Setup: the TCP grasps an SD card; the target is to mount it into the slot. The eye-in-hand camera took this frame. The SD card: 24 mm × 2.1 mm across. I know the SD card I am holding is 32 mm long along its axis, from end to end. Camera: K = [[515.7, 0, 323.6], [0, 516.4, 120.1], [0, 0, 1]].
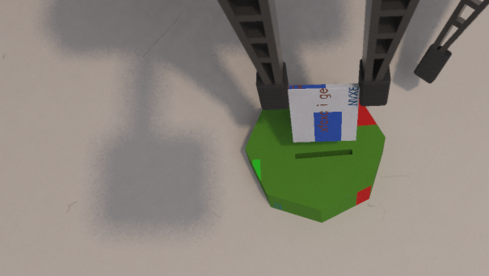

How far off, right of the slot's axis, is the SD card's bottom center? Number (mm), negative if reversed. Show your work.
Bottom at [324, 139], slot at [323, 154]
Gap along the axis ≈ 21.4 mm
Pushed straight in, it lands at [325, 162]
Its miss has a component of 1.3 px right
Scale that way ≈ 2.36 px/mm
Offset = 1.3 / 2.36 = 0.6 mm
So: +0.6
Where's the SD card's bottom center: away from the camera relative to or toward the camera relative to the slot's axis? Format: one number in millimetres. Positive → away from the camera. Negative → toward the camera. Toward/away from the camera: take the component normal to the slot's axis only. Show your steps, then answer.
Bottom at [324, 139], slot at [323, 154]
Gap along the axis ≈ 21.4 mm
Pushed straight in, it lands at [325, 162]
Its miss has a component of 9.0 px toward the camera
Scale that way ≈ 2.14 px/mm
Offset = 9.0 / 2.14 = 4.2 mm
So: -4.2
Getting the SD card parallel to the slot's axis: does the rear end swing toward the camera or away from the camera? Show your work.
If it were straight, the SD card would be seen about 28° from end-on
It's seen about 34° from end-on
Its rear end leans 34 - 28 = 6° away from the camera, so its bottom points toward the camera
So: toward
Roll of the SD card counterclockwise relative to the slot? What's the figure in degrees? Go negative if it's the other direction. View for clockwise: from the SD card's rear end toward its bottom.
-3
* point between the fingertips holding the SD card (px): [323, 95]
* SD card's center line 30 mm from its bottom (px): [323, 90]
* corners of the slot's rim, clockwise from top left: [295, 153], [352, 149], [352, 154], [295, 159]
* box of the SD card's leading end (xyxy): [293, 136, 355, 142]
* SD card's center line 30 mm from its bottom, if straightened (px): [322, 97]
